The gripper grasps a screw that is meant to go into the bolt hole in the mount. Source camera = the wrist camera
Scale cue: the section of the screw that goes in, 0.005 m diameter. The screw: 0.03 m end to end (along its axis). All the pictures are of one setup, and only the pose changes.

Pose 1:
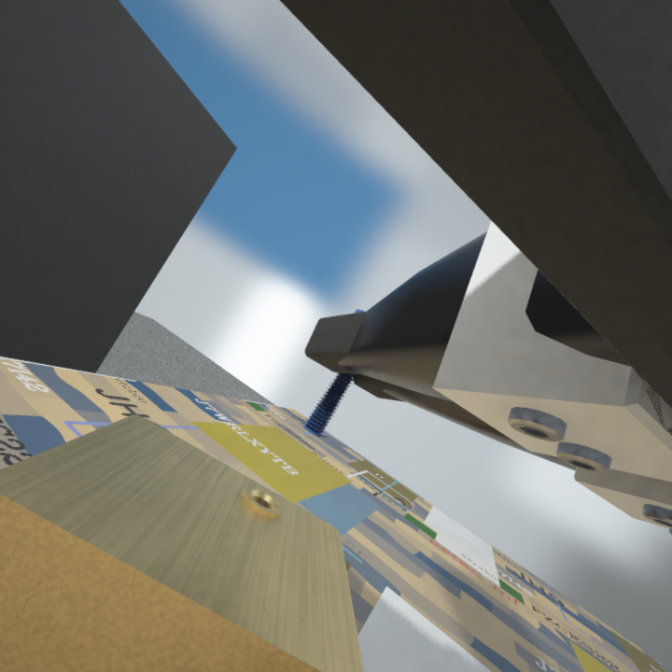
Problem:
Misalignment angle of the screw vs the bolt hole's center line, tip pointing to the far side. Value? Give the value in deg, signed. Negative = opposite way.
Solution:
-2
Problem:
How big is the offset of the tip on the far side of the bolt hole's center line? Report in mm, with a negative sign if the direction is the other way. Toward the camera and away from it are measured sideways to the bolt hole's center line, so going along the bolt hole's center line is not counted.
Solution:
-2.3
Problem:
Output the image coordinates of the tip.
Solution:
(311, 431)
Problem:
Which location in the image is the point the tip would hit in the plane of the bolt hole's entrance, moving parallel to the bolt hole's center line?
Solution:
(267, 506)

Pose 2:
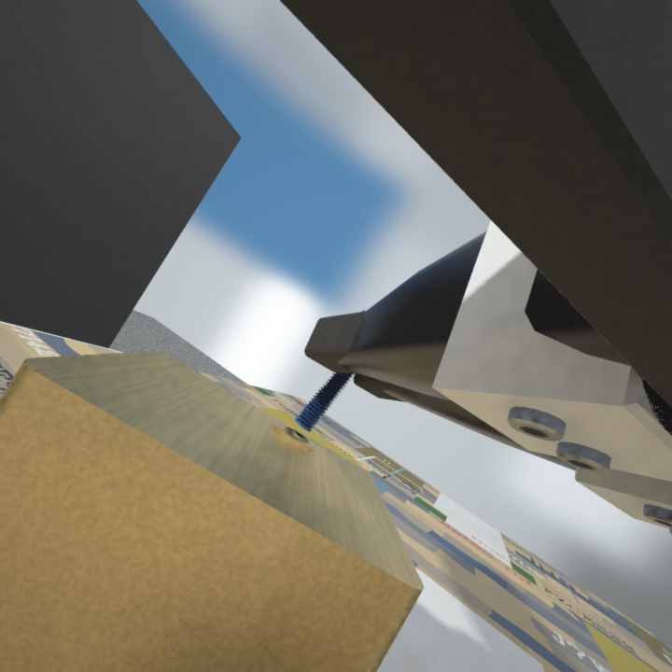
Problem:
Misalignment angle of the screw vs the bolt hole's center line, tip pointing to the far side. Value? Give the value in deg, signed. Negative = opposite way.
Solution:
-1
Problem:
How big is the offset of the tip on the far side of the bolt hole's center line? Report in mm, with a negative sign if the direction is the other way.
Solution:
+2.3
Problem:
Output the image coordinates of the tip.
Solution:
(302, 425)
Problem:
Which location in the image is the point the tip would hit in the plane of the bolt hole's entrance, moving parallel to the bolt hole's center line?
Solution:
(297, 433)

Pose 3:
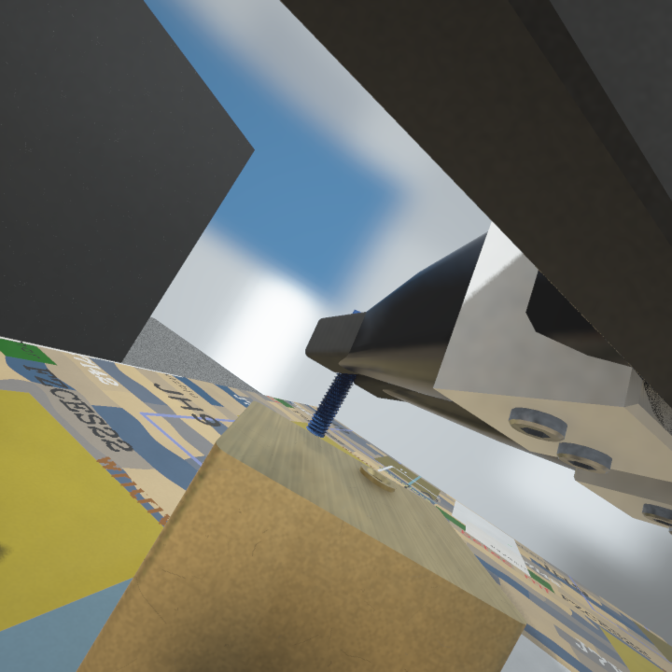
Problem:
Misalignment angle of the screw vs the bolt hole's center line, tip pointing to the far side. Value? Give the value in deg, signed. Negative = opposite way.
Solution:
+4
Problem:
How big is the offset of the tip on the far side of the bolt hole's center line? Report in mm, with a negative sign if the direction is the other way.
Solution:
-13.3
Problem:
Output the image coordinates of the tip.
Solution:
(314, 432)
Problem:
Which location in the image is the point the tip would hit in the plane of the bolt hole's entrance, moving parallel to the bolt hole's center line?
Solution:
(308, 443)

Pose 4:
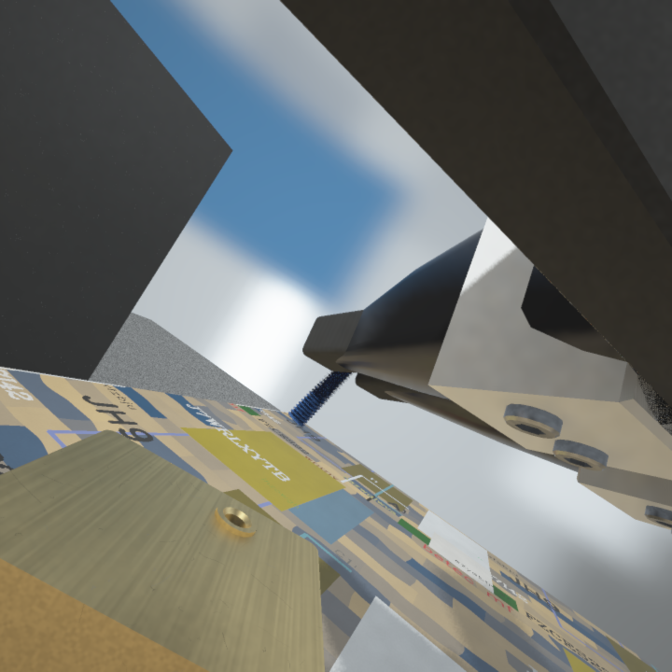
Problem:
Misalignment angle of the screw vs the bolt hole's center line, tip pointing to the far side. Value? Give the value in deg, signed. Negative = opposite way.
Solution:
0
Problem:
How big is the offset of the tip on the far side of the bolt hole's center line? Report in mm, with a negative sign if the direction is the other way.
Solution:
+0.1
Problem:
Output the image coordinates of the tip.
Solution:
(295, 420)
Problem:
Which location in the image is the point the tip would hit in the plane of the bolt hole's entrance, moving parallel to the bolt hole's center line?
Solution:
(237, 517)
